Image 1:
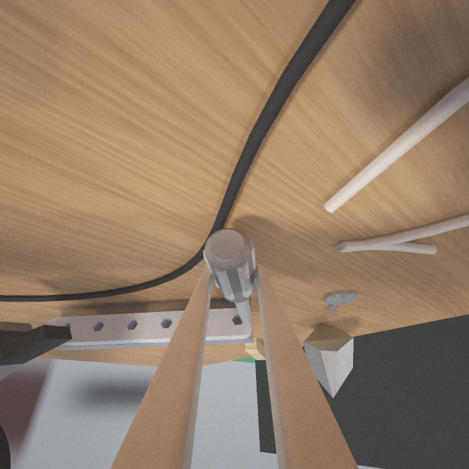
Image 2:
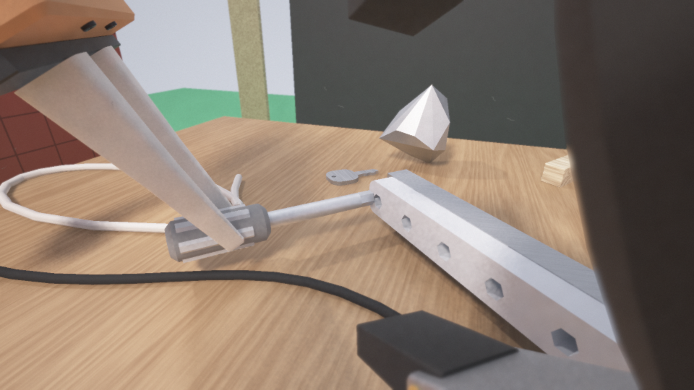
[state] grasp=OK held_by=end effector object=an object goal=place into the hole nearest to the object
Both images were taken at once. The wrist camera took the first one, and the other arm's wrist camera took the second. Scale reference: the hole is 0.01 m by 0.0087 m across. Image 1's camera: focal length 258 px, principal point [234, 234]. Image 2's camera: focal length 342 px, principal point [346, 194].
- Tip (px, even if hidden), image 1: [246, 318]
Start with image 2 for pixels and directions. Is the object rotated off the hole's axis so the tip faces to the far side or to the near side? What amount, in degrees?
0°
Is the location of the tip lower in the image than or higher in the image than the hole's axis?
Higher
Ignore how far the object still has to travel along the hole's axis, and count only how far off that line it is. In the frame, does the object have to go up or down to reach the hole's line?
It has to go down in the frame.
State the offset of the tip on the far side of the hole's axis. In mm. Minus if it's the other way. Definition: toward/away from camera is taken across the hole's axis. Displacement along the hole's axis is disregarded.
6.2
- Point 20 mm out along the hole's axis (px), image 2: [349, 208]
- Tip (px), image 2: [371, 197]
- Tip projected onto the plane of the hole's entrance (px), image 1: [246, 319]
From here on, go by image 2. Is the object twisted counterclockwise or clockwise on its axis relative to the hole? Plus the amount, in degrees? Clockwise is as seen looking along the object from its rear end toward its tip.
0°
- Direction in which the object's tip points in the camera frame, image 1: [0.11, 0.55, 0.83]
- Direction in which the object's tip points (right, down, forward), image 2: [0.89, -0.19, 0.42]
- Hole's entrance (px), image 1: [237, 319]
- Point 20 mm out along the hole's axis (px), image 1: [235, 312]
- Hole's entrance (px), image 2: [377, 201]
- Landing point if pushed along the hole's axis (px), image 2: [371, 197]
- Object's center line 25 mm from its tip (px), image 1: [243, 309]
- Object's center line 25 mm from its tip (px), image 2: [336, 205]
